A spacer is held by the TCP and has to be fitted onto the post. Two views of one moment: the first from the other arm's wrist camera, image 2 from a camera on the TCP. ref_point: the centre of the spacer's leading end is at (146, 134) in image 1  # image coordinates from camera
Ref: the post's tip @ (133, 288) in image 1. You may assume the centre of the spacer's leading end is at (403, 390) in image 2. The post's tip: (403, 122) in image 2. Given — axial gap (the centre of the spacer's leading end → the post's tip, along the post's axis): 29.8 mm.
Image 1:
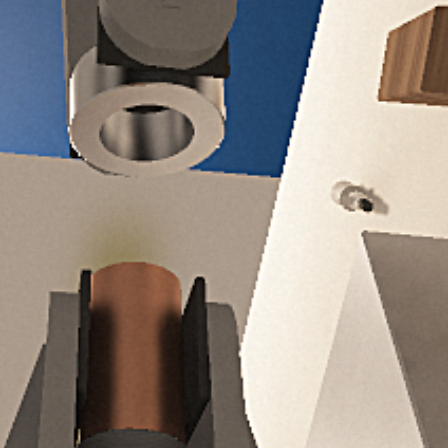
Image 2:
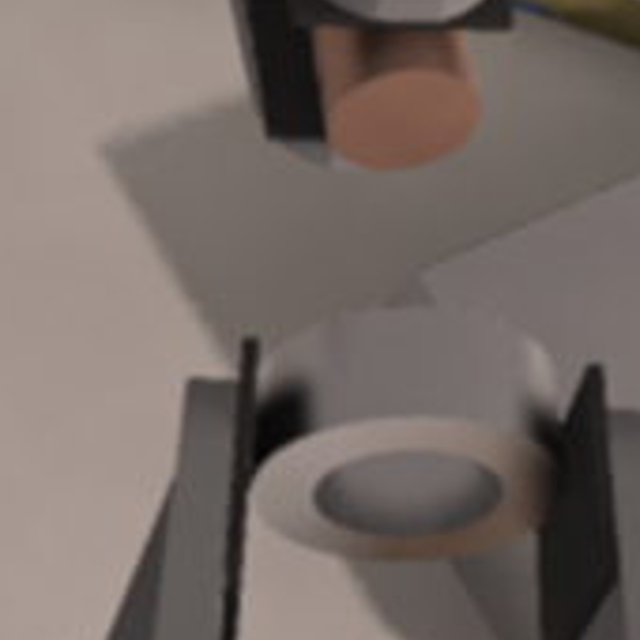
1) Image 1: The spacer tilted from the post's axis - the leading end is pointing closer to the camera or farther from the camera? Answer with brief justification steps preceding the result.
Leading end at (146, 134)
10 mm back along its center line: (146, 88)
If it were straight, that would be at (146, 93)
The difference has a component of 5.2 px closer to the camera
At about 4.09 px/mm, that's 5.2 / 4.09 = 1.3 mm
Its tail end leans asin(1.3 / 10) = 7° that way, so its leading end points farther from the camera
Final answer: Farther
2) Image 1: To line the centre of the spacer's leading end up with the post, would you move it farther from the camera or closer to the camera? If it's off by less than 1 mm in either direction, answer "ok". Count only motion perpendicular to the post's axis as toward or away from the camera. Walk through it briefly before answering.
Image 1: leading end at (146, 134), post at (133, 288)
Image 2: leading end at (403, 390), post at (403, 122)
Let g be the gap along the axis, d the offset away from image 1's camera, and s the offset to the right in image 1
s ≈ 2.2 mm
In image 1 it looks 27.3 mm out along the axis: 0.84 g - 0.54 d + 0.01 s = 27.3
In image 2 it looks -4.6 mm across the axis (right is positive): 0.88 d - 0.47 s = -4.6
Solving: g = 29.9 mm, d = -4.1 mm
Final answer: Farther
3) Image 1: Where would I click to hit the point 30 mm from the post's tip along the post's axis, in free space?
(134, 149)
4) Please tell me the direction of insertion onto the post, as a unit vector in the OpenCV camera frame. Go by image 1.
[-0.05, 0.87, -0.50]
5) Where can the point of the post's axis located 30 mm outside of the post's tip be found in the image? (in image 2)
(454, 382)
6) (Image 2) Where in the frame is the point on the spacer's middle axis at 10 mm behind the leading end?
(407, 487)
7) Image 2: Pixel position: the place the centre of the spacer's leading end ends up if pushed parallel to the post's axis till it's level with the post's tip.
(358, 132)
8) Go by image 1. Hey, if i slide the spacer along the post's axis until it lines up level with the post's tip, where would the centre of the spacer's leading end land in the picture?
(146, 274)
